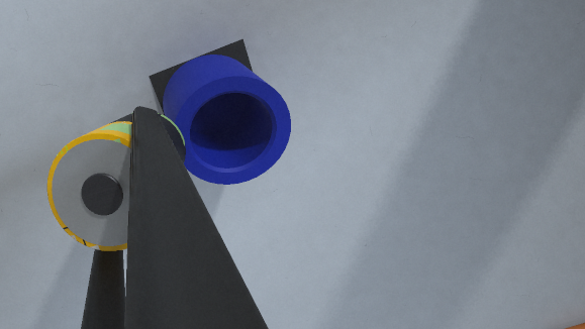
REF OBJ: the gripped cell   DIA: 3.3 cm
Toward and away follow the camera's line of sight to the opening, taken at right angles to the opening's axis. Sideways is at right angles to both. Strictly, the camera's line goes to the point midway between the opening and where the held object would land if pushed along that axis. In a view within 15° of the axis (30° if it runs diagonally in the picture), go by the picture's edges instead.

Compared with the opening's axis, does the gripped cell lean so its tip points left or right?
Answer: right

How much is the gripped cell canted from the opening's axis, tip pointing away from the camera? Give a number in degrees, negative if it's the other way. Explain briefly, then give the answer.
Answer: Tip at x=145, y=150
50 mm back along its center line: x=113, y=182
If it were straight, that would be at x=155, y=220
The difference has a component of 45.0 px toward the camera
At about 2.96 px/mm, that's 45.0 / 2.96 = 15.2 mm
Its tail end leans asin(15.2 / 50) = 18° that way, so its tip points away from the camera
Answer: 18

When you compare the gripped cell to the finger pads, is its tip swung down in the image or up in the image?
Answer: down

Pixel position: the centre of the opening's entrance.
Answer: x=231, y=133

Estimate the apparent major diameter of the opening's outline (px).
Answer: 85 px

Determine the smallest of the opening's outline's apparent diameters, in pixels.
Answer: 74 px

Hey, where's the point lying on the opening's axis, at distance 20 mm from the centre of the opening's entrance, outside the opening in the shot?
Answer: x=245, y=153

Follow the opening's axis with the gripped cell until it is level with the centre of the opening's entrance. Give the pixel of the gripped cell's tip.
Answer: x=145, y=144

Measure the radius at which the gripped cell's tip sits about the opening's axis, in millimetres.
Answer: 36.7 mm
